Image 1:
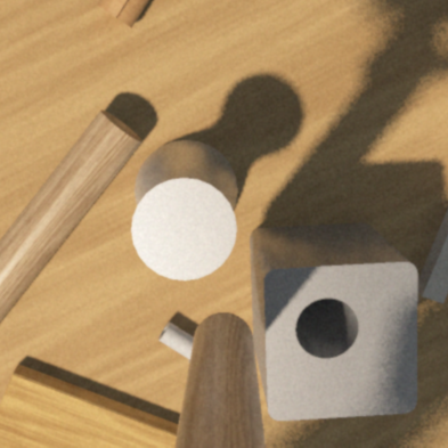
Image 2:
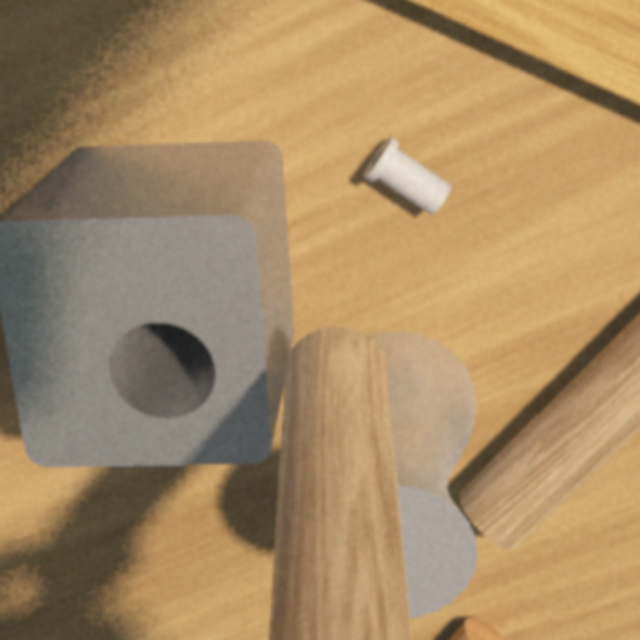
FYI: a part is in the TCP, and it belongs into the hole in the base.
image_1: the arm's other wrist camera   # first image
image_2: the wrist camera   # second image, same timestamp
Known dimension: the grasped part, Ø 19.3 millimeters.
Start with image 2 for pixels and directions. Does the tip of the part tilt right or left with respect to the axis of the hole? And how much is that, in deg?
left, 5°
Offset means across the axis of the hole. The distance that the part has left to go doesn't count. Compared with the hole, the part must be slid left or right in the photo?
Left
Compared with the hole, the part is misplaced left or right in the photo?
Right
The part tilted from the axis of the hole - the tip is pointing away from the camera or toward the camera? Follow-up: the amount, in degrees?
toward, 5°
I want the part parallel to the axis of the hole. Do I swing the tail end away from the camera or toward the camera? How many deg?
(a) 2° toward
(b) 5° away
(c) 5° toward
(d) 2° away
c
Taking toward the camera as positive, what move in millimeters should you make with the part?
-12 mm
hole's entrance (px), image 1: (327, 328)
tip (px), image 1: (223, 341)
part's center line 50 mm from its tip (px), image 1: (221, 404)
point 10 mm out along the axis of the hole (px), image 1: (333, 341)
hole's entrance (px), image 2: (162, 371)
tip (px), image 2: (336, 370)
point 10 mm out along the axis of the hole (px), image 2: (151, 395)
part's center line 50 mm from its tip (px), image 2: (338, 550)
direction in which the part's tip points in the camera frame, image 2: [-0.02, -0.47, 0.88]
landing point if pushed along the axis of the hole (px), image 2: (336, 362)
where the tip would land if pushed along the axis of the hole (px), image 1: (223, 337)
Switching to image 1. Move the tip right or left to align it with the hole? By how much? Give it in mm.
right, 33 mm
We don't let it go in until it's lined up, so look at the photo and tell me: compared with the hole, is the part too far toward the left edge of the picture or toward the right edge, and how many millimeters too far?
Toward the left edge, 33 mm
